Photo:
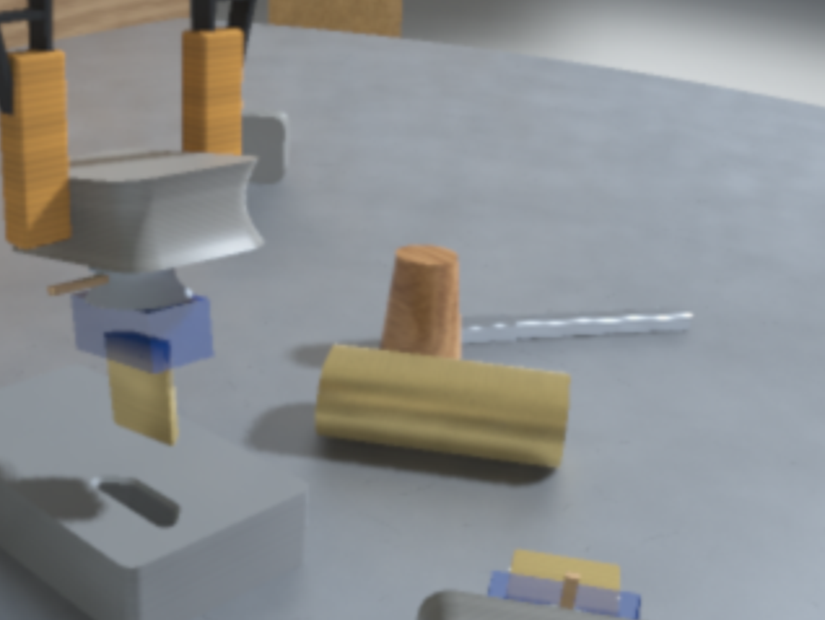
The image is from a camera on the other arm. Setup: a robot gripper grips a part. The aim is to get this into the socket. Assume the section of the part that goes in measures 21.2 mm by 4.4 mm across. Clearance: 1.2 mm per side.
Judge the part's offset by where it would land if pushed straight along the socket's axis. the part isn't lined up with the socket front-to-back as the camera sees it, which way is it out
back, away from the camera
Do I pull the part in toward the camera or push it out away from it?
Pull it in toward the camera, 4.1 mm.
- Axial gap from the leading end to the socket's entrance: 12.8 mm
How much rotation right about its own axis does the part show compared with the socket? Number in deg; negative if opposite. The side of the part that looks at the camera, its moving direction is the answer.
-3
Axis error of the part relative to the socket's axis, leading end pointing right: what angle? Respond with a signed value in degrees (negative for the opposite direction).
4
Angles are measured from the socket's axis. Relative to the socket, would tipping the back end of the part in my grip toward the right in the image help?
Yes
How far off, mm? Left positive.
-2.5 mm
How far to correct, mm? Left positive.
2.5 mm
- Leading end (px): (150, 432)
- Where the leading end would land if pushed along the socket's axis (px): (152, 487)
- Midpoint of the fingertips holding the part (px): (129, 218)
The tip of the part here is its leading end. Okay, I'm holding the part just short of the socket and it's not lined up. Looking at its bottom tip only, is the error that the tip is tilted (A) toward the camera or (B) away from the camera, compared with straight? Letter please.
A
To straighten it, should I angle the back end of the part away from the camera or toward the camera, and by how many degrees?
Toward the camera, 7 degrees
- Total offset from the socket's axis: 4.8 mm
